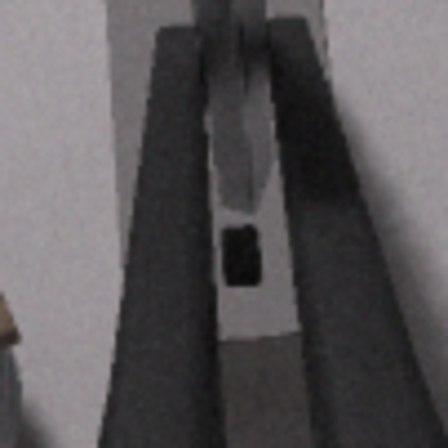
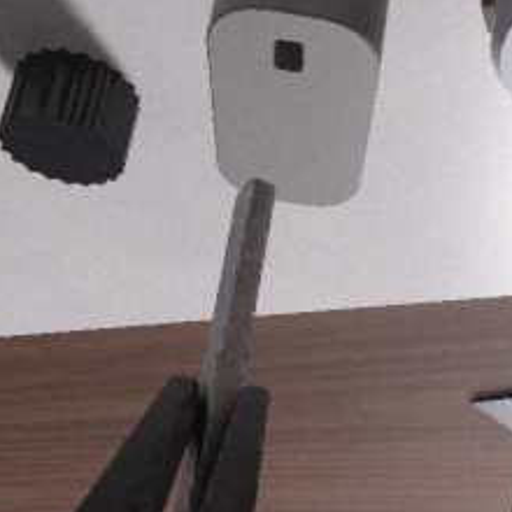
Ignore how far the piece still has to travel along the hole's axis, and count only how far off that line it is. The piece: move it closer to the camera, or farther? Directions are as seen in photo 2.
Closer
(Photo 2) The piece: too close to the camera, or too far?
Too far
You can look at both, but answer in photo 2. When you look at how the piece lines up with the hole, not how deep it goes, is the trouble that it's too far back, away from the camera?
Yes
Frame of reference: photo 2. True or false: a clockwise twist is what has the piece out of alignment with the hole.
True
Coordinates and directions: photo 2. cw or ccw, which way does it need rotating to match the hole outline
ccw
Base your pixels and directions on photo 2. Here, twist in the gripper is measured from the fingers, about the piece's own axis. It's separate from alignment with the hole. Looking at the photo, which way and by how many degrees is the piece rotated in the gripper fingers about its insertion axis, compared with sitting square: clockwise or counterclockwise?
clockwise, 23°
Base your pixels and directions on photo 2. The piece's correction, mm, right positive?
1.1 mm
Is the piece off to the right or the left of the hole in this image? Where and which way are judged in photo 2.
The left
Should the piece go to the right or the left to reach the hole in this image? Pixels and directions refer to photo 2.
The right
